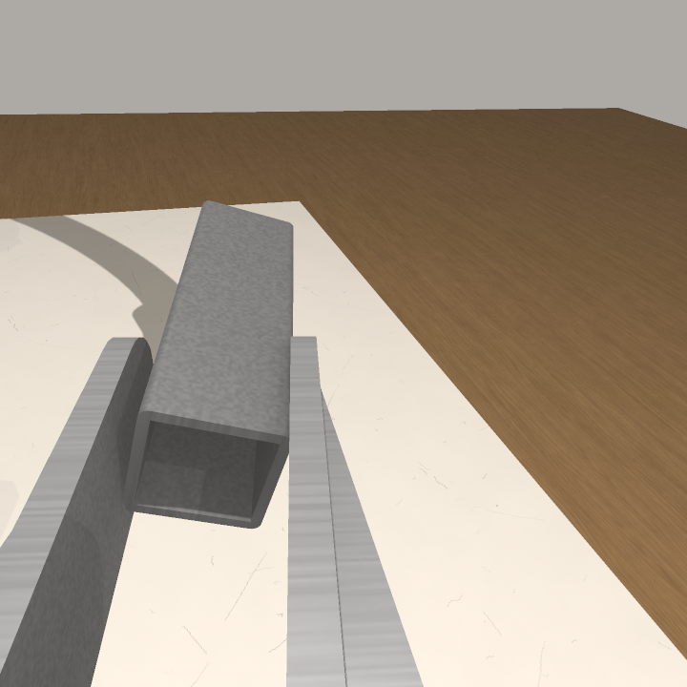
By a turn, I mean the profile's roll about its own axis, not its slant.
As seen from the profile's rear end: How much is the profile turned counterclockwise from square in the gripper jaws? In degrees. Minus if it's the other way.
-16.2
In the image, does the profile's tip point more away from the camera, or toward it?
Away
